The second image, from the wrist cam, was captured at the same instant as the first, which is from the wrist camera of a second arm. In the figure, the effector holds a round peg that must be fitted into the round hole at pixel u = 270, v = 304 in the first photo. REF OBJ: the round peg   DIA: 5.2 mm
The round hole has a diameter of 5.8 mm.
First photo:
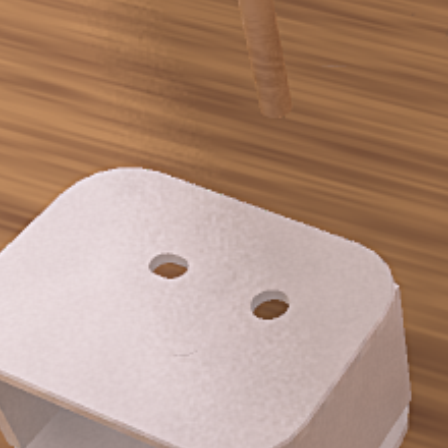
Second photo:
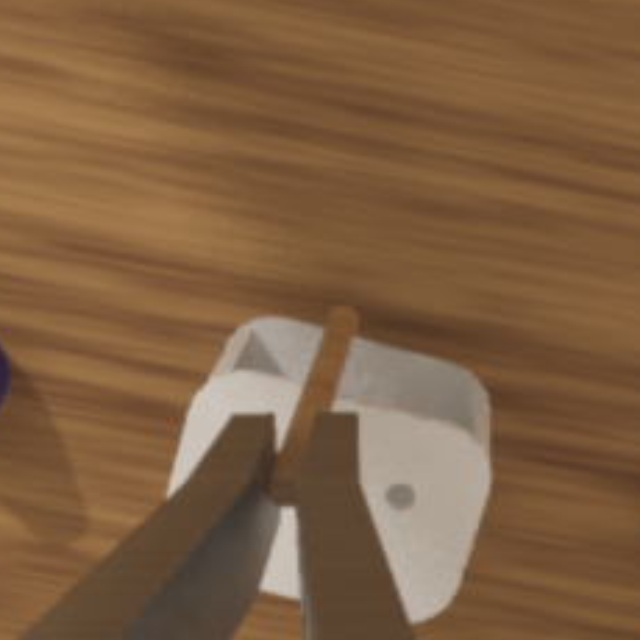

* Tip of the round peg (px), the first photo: [276, 110]
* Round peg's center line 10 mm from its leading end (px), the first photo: [267, 61]
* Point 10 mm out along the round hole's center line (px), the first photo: [259, 257]
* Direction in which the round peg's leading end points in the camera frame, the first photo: [-0.01, 0.66, 0.75]
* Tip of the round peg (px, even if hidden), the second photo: [344, 318]
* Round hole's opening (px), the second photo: [400, 497]
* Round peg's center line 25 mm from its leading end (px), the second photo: [327, 368]
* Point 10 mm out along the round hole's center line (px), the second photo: [397, 523]
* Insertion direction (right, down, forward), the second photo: [-0.02, -0.22, 0.97]
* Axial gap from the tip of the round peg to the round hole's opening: 4 mm
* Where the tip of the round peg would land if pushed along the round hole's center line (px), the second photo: [346, 310]
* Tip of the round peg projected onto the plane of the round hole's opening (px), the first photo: [280, 130]
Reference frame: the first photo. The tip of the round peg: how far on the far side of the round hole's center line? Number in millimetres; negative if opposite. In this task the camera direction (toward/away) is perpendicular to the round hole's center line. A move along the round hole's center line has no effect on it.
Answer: 38
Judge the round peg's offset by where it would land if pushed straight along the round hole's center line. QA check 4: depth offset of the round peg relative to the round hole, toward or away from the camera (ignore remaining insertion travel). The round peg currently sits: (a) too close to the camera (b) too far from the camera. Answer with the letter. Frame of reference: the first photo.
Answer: b
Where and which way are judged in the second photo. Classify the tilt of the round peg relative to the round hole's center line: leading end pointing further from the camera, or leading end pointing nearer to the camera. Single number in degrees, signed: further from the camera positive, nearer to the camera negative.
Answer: 0.0
